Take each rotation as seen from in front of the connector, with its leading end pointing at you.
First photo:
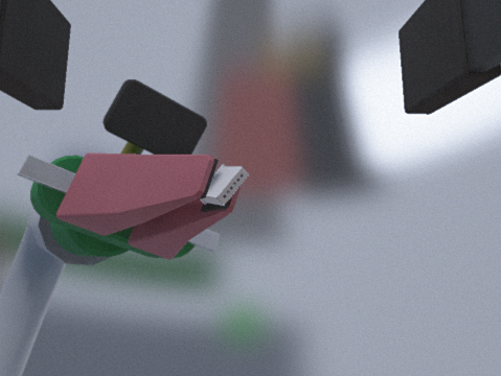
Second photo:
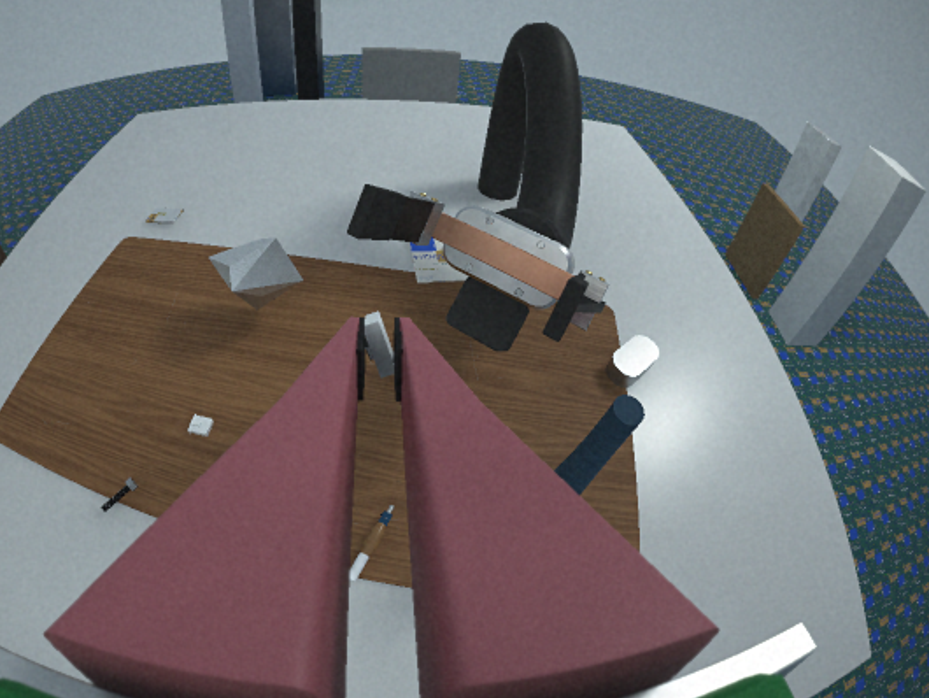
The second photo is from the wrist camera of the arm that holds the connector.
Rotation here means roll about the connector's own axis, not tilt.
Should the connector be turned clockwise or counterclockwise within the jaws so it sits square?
Counterclockwise
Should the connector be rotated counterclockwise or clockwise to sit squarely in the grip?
Counterclockwise
